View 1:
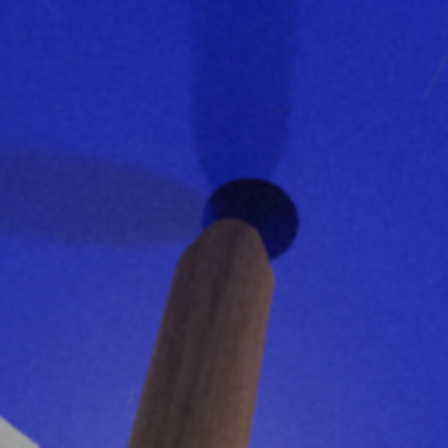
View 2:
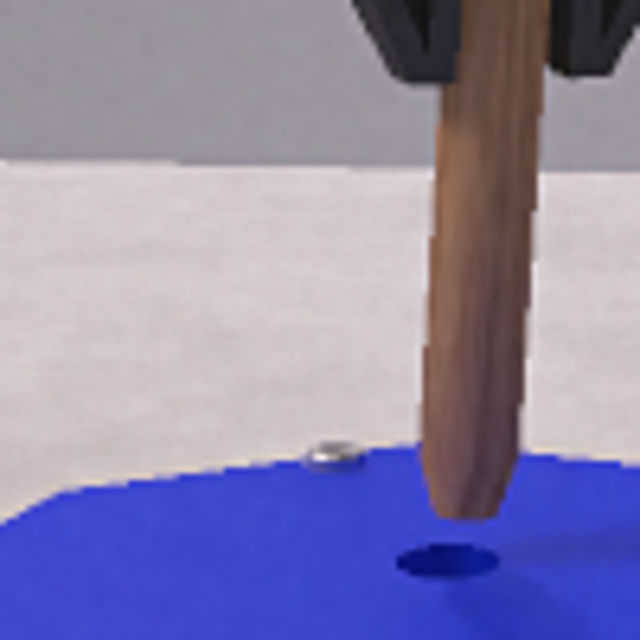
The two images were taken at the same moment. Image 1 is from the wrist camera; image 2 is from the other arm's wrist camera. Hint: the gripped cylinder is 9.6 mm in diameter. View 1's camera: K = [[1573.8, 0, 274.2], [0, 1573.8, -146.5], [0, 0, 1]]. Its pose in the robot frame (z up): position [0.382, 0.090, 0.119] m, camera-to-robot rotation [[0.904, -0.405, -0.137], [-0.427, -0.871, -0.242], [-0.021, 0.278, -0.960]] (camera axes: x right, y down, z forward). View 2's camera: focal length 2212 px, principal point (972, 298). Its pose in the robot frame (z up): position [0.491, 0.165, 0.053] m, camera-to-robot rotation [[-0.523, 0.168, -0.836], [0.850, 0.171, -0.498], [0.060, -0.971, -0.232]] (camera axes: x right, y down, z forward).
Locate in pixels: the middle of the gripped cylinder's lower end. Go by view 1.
(231, 246)
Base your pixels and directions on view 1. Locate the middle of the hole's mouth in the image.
(250, 221)
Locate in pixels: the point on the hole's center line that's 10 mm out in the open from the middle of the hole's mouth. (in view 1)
(246, 274)
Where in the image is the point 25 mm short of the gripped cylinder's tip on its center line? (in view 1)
(196, 409)
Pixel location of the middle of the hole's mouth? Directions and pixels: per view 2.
(448, 561)
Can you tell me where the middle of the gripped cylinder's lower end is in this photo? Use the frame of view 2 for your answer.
(465, 512)
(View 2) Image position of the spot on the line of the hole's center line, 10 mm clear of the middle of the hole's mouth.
(449, 463)
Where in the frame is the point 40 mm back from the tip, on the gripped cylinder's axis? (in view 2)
(490, 101)
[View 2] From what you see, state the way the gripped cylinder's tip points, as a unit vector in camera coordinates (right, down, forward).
[-0.10, 0.98, 0.16]
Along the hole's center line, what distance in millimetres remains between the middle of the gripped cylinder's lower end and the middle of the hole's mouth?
4.8 mm
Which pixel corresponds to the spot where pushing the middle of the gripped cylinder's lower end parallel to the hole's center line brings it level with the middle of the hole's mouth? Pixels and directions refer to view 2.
(465, 558)
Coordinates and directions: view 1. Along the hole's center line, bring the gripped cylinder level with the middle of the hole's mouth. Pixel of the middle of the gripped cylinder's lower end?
(233, 222)
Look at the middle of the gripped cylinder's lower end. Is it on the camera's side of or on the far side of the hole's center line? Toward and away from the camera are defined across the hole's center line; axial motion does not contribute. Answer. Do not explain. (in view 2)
far side
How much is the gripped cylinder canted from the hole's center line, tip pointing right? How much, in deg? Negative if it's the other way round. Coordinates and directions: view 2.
-3.0
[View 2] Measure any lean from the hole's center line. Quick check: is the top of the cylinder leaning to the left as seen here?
No.
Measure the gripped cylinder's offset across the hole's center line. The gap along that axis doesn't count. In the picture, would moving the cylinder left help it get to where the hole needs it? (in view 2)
Yes
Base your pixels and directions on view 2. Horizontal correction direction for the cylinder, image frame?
left
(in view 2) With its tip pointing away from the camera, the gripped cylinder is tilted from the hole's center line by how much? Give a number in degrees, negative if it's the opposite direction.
-3.4
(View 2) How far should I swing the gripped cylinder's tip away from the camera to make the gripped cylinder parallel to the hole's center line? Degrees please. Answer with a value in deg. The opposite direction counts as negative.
3.4
